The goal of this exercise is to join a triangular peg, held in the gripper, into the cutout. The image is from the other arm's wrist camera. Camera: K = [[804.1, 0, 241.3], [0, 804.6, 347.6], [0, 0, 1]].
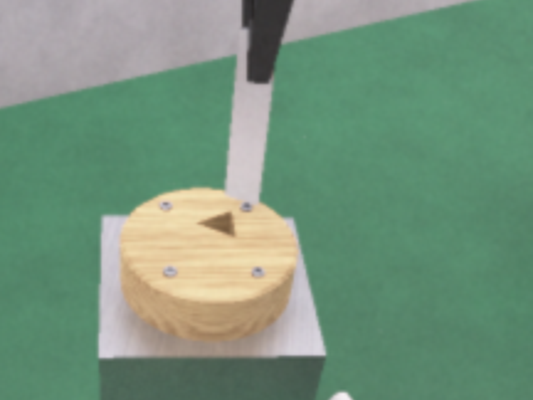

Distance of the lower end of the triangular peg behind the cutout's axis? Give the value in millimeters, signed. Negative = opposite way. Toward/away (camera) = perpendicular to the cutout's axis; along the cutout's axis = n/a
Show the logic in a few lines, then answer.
Lower end at (245, 195), cutout at (221, 223)
Gap along the axis ≈ 6.3 mm
Pushed straight in, it lands at (243, 210)
Its miss has a component of 15.9 px away from the viewer
Scale that way ≈ 1.69 px/mm
Offset = 15.9 / 1.69 = 9.4 mm
So: 9.4

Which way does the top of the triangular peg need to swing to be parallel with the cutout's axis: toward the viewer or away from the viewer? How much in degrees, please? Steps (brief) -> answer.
If it were straight, the triangular peg would be seen about 55° from end-on
It's seen about 58° from end-on
Its top leans 58 - 55 = 3° away from the viewer, so its lower end points toward the viewer
So: toward, 3°
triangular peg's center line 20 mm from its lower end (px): (251, 145)
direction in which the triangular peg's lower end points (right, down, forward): [-0.09, 0.73, 0.67]
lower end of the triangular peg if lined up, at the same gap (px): (222, 209)
